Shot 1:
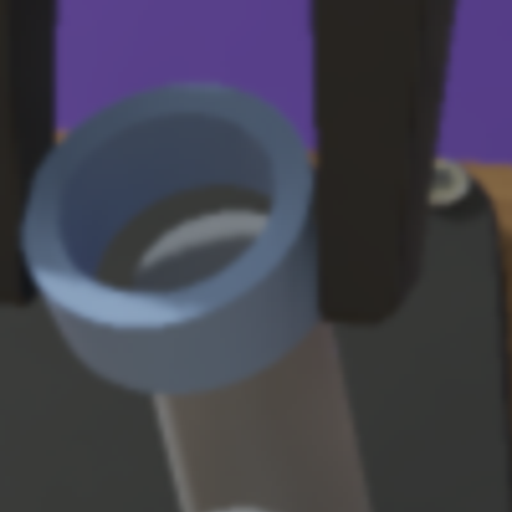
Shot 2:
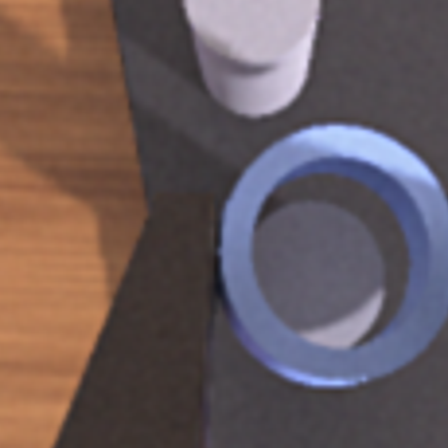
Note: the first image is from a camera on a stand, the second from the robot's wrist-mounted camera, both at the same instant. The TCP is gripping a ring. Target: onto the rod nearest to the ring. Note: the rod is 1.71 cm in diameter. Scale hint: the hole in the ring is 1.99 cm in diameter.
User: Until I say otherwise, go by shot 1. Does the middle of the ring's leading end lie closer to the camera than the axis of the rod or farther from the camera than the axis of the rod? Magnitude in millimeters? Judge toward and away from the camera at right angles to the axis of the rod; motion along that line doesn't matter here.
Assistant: Closer, 1 mm
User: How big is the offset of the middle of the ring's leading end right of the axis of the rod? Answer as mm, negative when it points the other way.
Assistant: -2
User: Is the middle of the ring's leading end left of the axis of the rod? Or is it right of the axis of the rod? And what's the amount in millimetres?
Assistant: Left, 2 mm
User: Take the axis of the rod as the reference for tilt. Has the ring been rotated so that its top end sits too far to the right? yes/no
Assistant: no
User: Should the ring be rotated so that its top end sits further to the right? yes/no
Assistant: yes
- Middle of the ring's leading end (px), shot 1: (200, 274)
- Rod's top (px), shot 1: (225, 285)
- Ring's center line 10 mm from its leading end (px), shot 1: (170, 211)
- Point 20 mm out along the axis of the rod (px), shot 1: (193, 145)
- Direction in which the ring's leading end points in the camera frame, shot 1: [0.11, 0.59, 0.80]
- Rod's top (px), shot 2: (312, 277)
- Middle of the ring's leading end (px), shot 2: (326, 261)
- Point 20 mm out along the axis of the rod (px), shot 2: (318, 274)
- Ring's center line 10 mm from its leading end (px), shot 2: (339, 250)
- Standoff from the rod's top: 4 mm
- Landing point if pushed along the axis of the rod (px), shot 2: (324, 261)
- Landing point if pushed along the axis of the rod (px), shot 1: (206, 299)
